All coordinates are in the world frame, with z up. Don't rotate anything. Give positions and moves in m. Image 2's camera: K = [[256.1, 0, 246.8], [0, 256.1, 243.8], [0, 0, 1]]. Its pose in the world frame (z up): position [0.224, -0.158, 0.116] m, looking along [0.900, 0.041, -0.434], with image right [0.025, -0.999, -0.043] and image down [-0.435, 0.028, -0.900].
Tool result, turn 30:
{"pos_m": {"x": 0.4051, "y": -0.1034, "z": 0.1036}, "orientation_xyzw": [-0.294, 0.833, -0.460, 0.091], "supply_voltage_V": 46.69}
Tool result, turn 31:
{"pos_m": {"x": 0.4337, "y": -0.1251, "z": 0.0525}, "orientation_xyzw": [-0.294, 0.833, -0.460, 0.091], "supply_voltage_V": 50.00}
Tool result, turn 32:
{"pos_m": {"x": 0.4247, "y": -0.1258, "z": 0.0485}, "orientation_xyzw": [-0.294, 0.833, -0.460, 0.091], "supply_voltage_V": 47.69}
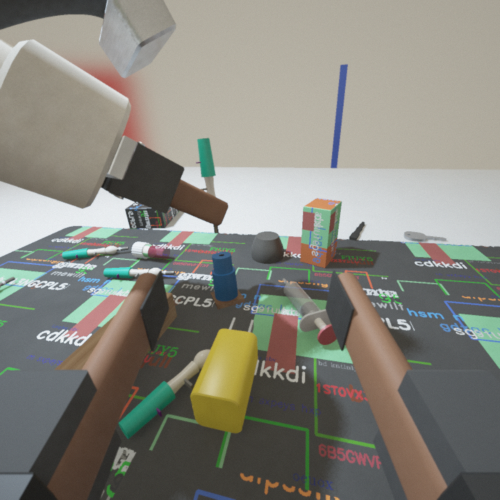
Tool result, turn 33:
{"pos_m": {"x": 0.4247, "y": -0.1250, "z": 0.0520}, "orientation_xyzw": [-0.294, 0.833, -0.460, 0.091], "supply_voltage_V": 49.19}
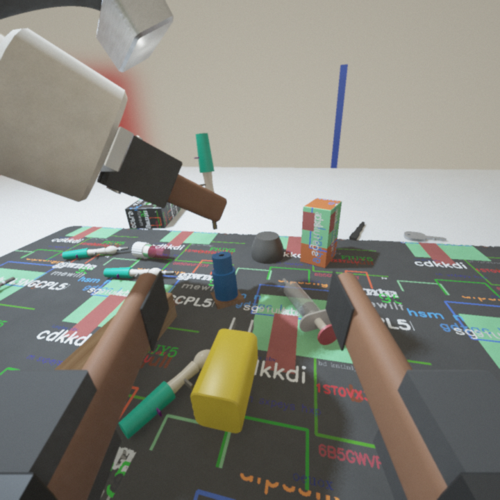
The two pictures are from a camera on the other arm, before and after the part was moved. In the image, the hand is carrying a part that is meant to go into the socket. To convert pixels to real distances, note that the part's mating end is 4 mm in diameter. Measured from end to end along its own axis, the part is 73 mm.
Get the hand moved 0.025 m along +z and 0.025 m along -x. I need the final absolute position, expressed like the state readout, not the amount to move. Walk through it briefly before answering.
Now at {"x": 0.4247, "y": -0.1250, "z": 0.0520}
Move by {"x": -0.0250, "y": 0.0000, "z": 0.0250}
x: 0.4247 - 0.0250 = 0.3997
y: -0.1250 + 0.0000 = -0.1250
z: 0.0520 + 0.0250 = 0.0770
Answer: {"x": 0.3997, "y": -0.1250, "z": 0.0770}

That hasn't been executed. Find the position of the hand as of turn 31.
{"x": 0.4337, "y": -0.1251, "z": 0.0525}

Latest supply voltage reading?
49.19 V

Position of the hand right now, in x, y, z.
{"x": 0.4247, "y": -0.1250, "z": 0.0520}
